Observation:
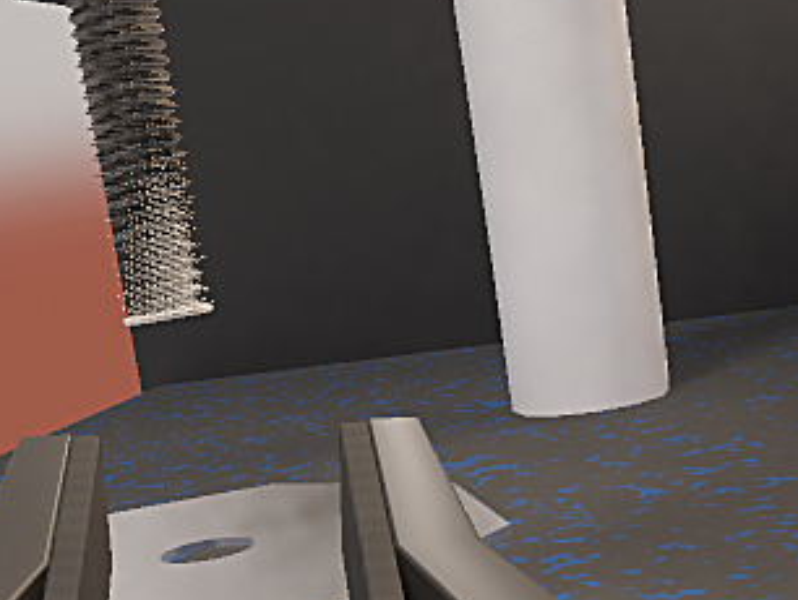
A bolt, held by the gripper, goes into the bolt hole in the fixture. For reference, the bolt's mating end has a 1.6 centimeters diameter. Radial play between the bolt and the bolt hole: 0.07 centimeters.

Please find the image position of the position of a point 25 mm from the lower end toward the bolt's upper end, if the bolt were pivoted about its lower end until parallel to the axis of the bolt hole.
(142, 171)
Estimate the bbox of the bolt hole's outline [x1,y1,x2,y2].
[158, 536, 255, 563]
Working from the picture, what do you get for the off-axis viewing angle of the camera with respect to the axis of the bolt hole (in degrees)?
78.1
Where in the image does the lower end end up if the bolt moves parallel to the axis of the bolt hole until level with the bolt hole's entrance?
(209, 548)
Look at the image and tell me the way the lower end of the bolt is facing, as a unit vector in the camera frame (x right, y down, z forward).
[0.17, 0.97, 0.16]
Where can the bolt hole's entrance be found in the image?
(207, 549)
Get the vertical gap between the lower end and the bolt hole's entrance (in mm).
41.0
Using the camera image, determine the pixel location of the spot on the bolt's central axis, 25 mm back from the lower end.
(142, 171)
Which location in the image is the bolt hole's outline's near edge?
(209, 560)
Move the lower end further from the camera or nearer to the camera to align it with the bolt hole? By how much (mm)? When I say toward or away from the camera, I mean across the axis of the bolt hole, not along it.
Hard to tell from this view: probably between 9.0 mm nearer and 1.0 mm further. A closer look or another angle would help.
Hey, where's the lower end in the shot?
(168, 318)
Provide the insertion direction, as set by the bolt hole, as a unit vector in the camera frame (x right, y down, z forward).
[0.16, 0.96, 0.21]
